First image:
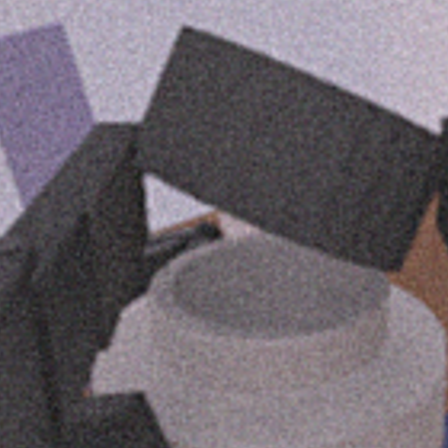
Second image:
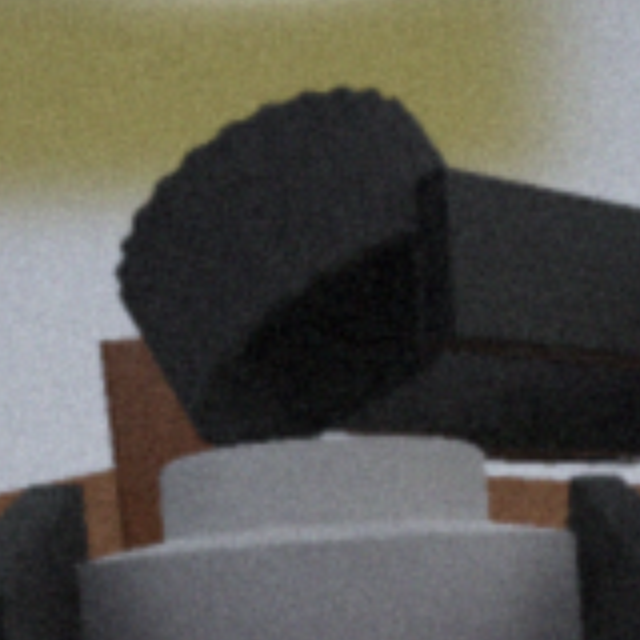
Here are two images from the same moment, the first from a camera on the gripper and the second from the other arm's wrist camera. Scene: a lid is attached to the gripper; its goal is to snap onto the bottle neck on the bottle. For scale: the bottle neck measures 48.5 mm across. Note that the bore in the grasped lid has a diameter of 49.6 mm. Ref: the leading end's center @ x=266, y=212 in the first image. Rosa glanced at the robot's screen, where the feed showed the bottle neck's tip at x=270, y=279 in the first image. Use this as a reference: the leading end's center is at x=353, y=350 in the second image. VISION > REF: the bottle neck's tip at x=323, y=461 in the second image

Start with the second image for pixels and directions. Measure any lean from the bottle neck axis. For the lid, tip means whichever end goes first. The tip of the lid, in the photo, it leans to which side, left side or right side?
right

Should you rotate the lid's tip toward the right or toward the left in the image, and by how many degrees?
Toward the left, 26°

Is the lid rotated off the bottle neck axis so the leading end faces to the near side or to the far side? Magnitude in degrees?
near side, 14°

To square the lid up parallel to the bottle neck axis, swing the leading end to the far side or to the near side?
far side

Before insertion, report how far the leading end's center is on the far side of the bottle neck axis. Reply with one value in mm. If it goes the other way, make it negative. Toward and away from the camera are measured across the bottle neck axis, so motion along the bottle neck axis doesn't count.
+3.5

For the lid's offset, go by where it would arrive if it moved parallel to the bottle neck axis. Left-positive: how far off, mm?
-5.7 mm

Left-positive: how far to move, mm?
5.7 mm
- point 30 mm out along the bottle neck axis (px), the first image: x=265, y=138
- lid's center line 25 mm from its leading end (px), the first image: x=319, y=89
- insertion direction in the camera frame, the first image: [-0.01, 0.93, 0.36]
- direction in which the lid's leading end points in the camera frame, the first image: [-0.40, 0.92, 0.04]
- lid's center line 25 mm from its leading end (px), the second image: x=276, y=226
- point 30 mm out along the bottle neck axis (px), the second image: x=310, y=265
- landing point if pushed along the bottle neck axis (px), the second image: x=361, y=462
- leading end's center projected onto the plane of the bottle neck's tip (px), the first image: x=269, y=295
